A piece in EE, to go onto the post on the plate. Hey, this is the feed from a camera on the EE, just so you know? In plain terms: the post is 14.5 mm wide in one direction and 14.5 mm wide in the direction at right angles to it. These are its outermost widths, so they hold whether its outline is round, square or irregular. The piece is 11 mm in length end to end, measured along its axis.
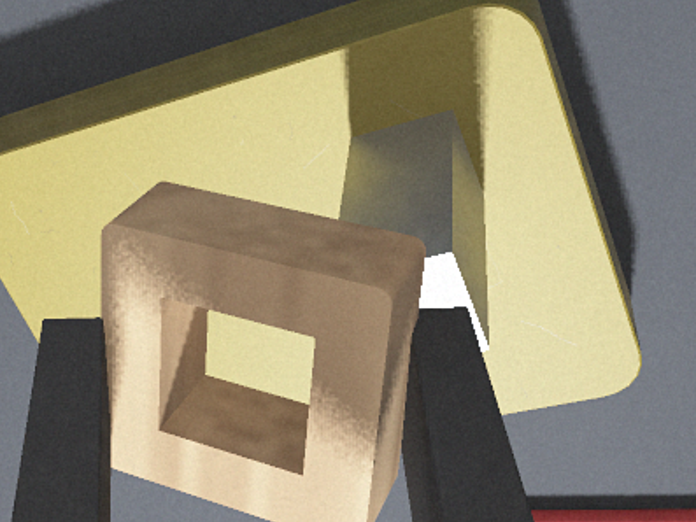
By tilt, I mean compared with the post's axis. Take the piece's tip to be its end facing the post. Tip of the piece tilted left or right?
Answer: Right

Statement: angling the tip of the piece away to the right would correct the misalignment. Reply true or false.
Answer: false

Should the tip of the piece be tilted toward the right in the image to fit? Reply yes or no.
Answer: no

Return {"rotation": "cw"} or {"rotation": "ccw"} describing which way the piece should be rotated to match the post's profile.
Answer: {"rotation": "ccw"}

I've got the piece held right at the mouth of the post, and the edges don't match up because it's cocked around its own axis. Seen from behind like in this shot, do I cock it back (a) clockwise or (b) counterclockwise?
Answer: b

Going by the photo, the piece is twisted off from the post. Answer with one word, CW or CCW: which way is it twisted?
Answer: CW

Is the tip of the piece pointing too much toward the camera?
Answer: No

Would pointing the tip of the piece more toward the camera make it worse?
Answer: No

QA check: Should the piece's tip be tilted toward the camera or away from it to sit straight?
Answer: The tip should be tilted 8° toward the camera.

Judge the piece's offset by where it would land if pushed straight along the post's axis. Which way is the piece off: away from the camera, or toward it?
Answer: toward

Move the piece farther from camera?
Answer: Yes

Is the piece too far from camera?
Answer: No

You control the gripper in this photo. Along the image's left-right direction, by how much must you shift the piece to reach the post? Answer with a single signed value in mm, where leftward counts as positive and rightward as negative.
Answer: -13.9 mm

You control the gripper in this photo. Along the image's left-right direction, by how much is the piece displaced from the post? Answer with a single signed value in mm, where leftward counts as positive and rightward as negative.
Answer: +13.9 mm
